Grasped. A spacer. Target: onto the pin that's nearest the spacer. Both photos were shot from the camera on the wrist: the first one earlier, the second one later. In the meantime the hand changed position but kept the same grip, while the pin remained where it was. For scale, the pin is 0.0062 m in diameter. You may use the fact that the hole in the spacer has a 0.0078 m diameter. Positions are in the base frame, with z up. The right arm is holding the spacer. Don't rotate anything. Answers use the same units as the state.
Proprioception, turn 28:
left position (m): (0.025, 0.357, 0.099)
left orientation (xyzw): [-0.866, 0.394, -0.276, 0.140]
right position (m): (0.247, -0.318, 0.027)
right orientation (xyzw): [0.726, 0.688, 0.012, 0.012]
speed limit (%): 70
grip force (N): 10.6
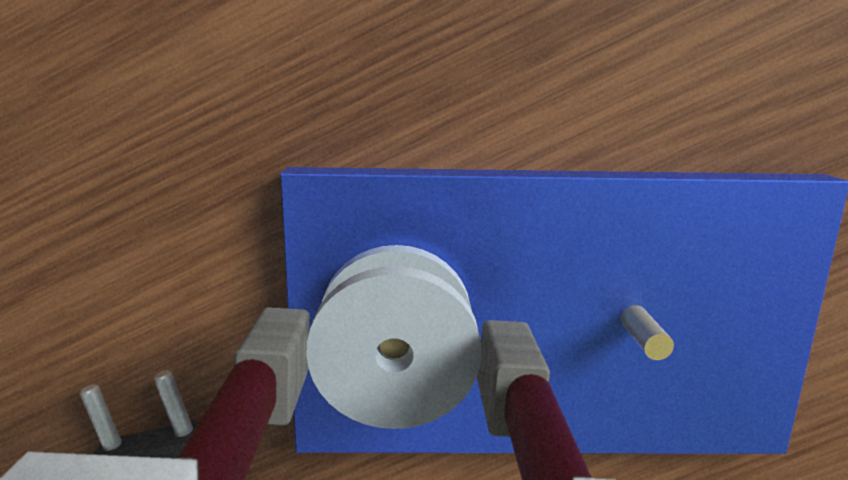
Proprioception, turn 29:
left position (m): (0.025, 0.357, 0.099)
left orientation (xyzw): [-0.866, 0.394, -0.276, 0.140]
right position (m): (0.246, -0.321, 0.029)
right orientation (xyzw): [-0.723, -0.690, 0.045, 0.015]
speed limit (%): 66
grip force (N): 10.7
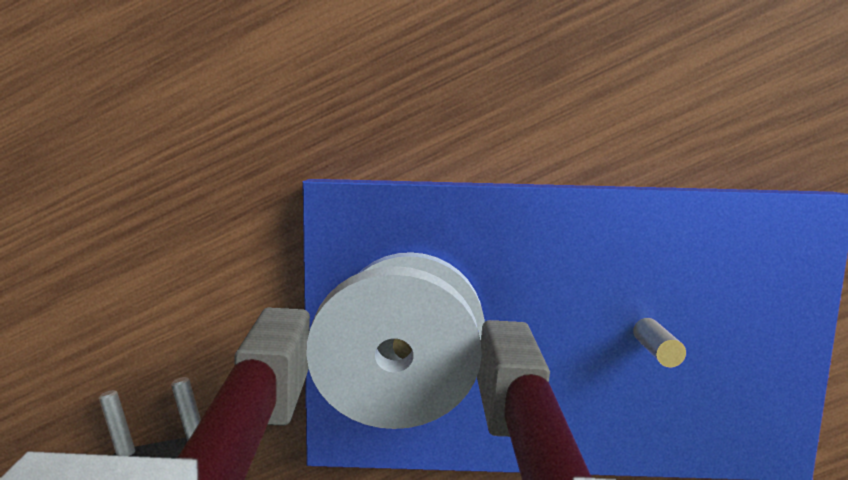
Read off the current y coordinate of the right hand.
-0.321 m
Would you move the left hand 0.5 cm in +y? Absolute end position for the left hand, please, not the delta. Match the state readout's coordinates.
(0.025, 0.362, 0.099)
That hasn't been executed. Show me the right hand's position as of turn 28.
(0.247, -0.318, 0.027)
